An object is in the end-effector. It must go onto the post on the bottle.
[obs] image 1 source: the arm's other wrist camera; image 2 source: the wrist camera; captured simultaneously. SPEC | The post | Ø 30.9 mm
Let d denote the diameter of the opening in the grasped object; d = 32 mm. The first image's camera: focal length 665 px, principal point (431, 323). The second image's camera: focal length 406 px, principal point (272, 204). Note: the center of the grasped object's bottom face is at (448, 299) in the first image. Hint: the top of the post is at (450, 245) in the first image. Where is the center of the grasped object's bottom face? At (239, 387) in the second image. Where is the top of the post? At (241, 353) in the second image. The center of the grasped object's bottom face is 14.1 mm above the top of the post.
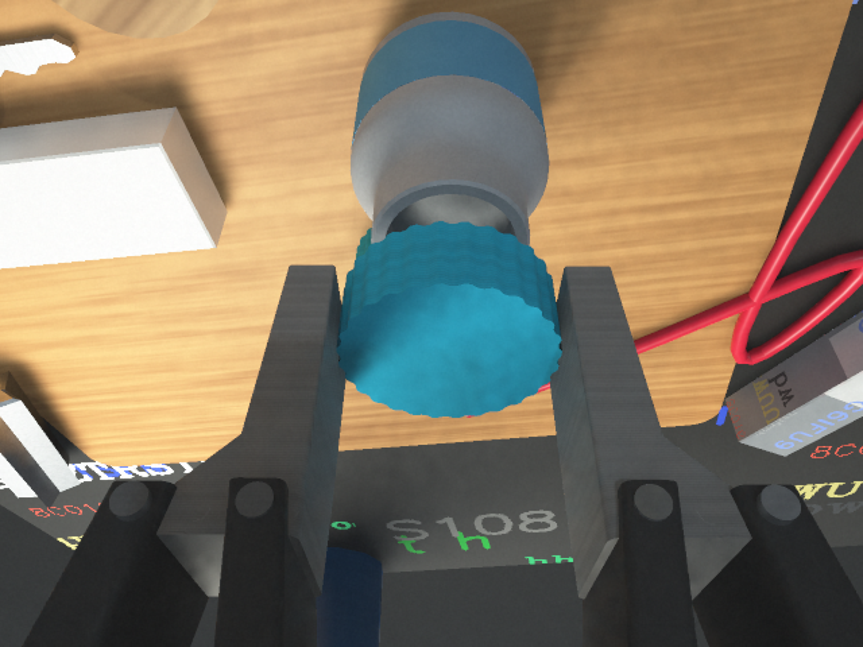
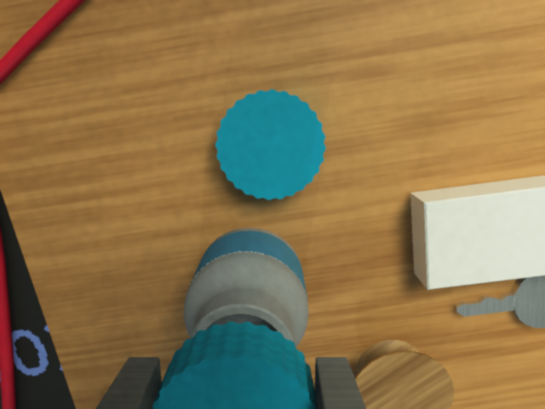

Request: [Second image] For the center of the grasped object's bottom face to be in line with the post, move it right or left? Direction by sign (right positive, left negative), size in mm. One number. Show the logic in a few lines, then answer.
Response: Leading end at (239, 387), post at (241, 353)
Gap along the axis ≈ 14.1 mm
Pushed straight on, it lands at (243, 353)
Its miss has a component of 1.8 px right
Scale that way ≈ 3.47 px/mm
Offset = 1.8 / 3.47 = 0.5 mm
=> -0.5
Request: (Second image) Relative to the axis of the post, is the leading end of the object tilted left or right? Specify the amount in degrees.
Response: 0°
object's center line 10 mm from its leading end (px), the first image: (448, 343)
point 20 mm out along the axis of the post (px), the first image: (451, 325)
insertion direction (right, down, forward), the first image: [0.01, -0.77, 0.63]
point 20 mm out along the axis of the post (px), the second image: (235, 404)
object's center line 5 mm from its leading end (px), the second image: (237, 401)
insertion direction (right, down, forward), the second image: [0.00, -0.26, 0.97]
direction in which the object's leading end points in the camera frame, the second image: [0.00, -0.26, 0.97]
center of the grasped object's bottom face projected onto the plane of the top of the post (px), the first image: (447, 245)
